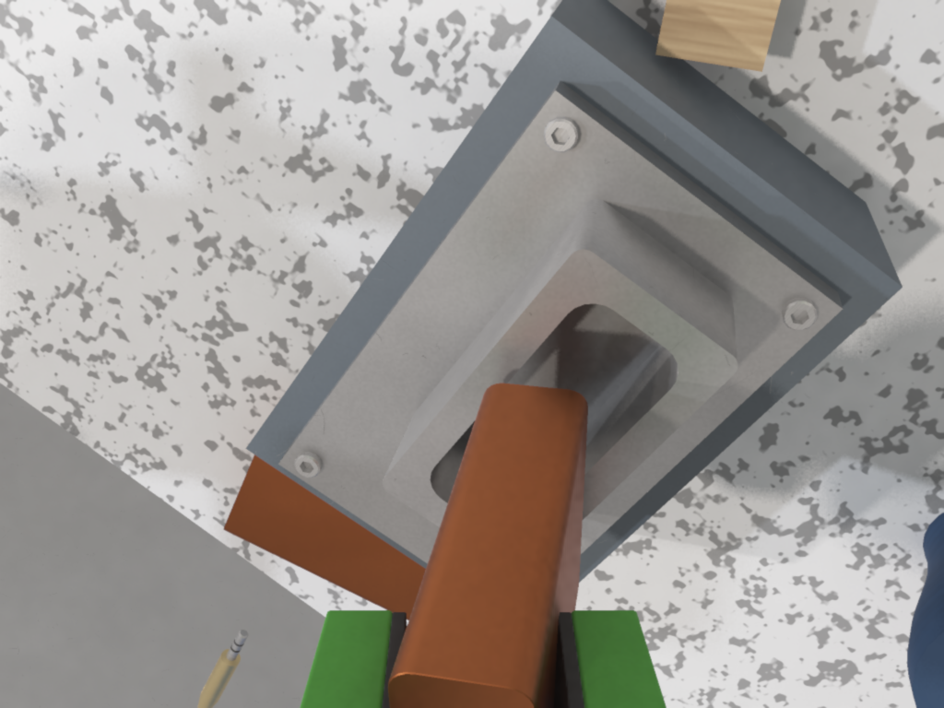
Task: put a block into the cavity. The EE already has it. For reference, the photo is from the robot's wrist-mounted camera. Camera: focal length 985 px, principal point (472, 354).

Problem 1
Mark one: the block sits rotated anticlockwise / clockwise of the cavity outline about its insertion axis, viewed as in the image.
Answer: anticlockwise
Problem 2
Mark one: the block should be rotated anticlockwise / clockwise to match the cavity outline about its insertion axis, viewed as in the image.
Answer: clockwise
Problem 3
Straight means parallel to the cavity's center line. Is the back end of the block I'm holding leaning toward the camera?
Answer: No.
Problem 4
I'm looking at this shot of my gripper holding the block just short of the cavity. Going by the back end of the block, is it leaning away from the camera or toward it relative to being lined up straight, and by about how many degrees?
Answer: Away from the camera, 4°
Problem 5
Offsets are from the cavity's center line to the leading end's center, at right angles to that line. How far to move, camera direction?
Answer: 11.4 mm toward the camera.
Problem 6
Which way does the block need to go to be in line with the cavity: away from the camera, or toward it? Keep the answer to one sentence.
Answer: It needs to go toward the camera.
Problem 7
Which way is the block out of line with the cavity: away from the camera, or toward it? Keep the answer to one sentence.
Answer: It is out of line away from the camera.
